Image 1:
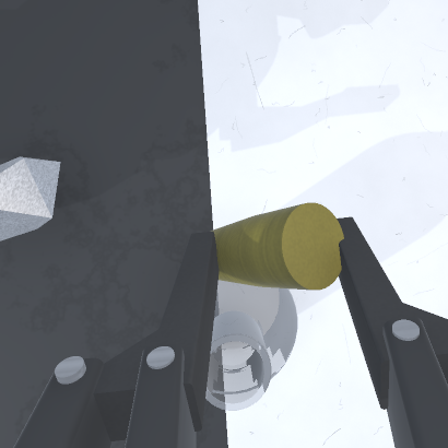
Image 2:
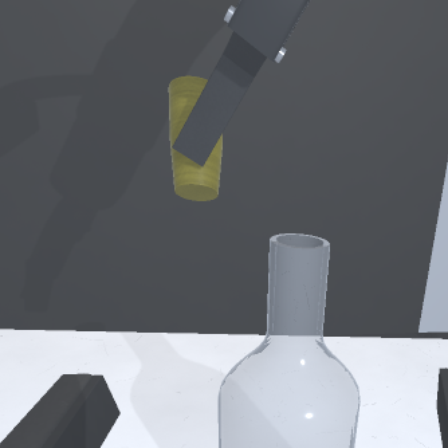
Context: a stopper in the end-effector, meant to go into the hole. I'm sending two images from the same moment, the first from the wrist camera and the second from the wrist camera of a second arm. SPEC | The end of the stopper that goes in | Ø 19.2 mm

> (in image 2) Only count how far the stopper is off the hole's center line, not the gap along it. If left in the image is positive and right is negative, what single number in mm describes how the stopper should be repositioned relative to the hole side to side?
-40.2 mm
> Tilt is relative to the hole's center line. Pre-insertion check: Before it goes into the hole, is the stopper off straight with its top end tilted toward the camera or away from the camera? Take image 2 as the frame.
Its top end is tilted 33° away from the camera.
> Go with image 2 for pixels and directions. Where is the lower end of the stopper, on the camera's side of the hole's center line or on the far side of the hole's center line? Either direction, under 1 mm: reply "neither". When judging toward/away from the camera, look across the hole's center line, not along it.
neither
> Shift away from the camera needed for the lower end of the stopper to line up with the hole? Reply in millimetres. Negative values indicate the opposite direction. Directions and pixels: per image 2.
0.3
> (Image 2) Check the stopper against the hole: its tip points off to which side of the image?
Right
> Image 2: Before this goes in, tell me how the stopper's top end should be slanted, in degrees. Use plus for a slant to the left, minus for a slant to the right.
-2°
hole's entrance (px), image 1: (234, 372)
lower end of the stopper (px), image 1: (221, 254)
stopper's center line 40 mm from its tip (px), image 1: (311, 246)
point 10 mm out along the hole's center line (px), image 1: (234, 382)
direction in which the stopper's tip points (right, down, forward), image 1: [-0.63, 0.16, 0.76]
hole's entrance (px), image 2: (300, 240)
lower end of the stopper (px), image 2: (196, 192)
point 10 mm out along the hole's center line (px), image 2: (301, 216)
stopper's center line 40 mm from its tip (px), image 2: (196, 96)
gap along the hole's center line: 16.1 mm
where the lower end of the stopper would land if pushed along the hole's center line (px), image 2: (197, 234)
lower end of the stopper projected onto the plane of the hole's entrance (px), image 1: (221, 251)
